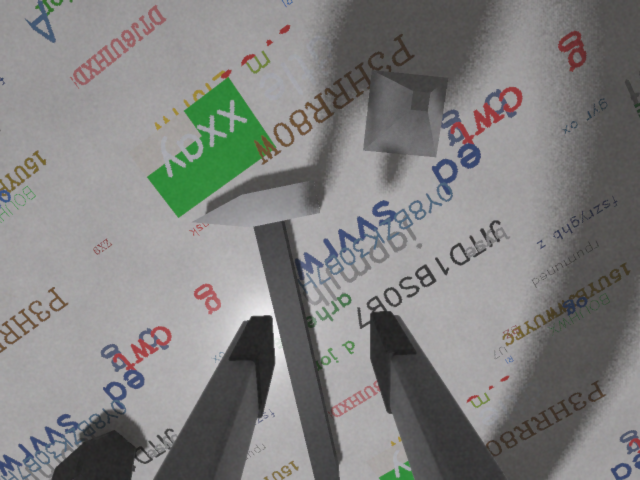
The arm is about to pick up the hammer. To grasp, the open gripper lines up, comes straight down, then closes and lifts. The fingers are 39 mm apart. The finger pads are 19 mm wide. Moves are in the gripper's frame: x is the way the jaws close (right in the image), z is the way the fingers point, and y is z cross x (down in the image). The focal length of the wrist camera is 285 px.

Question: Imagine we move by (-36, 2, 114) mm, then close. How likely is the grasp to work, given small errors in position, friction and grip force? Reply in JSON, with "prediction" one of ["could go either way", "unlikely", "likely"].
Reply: {"prediction": "likely"}

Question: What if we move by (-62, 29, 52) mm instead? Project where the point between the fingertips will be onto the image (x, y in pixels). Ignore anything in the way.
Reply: (220, 342)

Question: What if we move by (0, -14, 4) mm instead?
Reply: (320, 302)

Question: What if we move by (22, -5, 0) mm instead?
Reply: (376, 324)

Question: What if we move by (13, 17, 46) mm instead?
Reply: (344, 324)

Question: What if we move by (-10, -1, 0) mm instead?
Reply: (297, 335)

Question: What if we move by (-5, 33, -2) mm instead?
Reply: (312, 414)

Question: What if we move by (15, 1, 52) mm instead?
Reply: (346, 293)
